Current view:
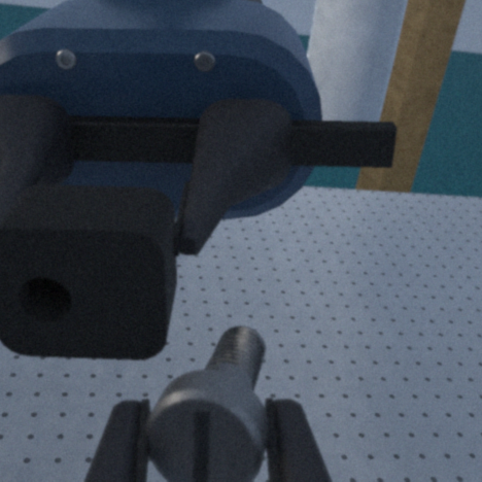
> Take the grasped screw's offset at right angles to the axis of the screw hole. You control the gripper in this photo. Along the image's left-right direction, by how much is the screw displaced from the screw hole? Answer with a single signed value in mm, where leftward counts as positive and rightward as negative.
-33.5 mm
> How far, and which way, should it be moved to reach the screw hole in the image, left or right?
33.5 mm left
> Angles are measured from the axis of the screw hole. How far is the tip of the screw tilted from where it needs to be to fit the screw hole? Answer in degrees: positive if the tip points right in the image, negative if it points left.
+13°
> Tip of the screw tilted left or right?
Right
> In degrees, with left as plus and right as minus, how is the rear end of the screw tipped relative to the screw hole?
+13°
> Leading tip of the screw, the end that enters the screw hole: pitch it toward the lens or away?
Toward the lens
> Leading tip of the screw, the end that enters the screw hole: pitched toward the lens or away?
Away
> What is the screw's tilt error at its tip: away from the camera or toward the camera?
The tip is off by 9° away from the camera.
